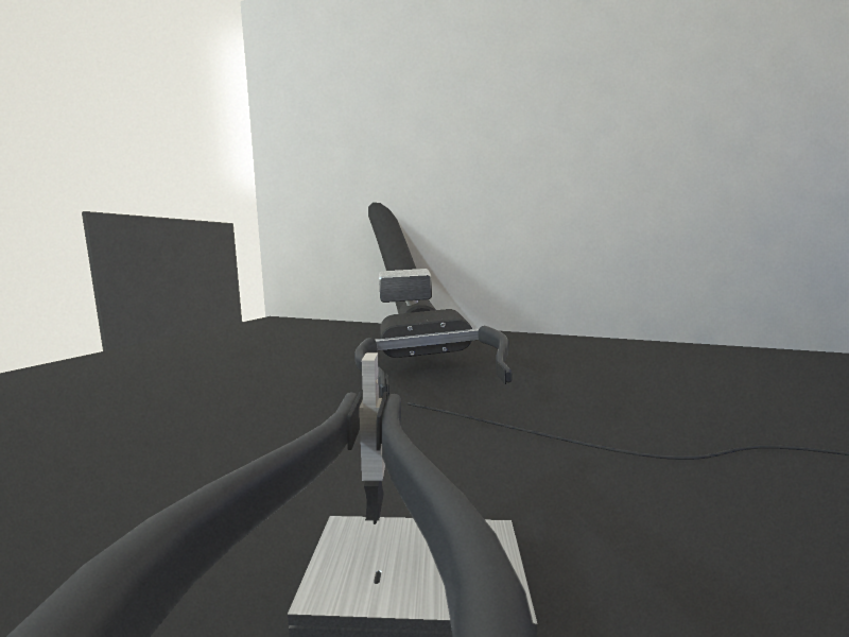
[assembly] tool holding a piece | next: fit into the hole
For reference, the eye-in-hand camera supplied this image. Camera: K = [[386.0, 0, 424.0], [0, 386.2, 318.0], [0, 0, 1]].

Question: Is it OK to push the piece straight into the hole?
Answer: No. Roll the piece 3° clockwise, as seen from its top. Then slide it straight in.
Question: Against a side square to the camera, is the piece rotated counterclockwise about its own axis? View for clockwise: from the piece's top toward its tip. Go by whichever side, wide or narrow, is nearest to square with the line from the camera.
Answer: No
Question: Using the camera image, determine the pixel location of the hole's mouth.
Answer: (377, 576)
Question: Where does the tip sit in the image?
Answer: (375, 519)
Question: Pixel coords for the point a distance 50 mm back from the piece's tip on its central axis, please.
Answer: (370, 387)
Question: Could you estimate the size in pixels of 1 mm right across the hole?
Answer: 2.7
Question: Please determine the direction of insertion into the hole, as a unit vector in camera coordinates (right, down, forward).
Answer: [0.01, 0.99, 0.17]
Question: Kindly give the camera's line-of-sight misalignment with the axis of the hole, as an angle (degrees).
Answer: 47°
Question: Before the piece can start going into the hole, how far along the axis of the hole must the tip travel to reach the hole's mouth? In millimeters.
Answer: 23.8 mm
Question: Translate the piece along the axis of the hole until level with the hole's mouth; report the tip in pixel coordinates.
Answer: (377, 577)
